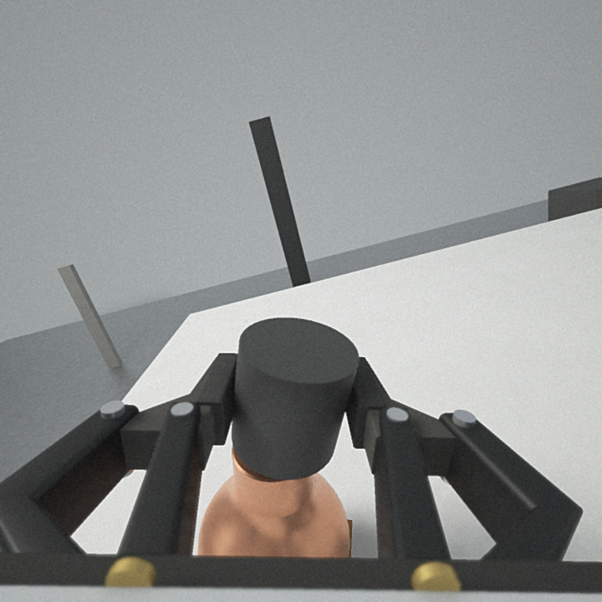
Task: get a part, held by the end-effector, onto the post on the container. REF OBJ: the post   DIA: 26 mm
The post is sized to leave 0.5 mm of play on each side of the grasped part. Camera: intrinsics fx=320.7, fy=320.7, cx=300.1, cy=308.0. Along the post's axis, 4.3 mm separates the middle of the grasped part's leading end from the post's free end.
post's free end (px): (274, 444)
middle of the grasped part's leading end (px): (284, 433)
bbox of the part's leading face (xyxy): [231, 397, 335, 480]
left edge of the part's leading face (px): (231, 430)
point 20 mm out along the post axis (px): (273, 391)
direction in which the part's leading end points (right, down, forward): [-0.15, 0.90, 0.41]
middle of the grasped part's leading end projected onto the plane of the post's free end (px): (284, 444)
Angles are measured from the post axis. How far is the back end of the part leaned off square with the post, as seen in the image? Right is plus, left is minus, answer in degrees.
7°
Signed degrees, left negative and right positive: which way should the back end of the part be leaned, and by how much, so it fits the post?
-7°
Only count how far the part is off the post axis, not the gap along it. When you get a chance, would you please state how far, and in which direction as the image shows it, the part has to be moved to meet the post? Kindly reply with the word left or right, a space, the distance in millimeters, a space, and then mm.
left 3.1 mm
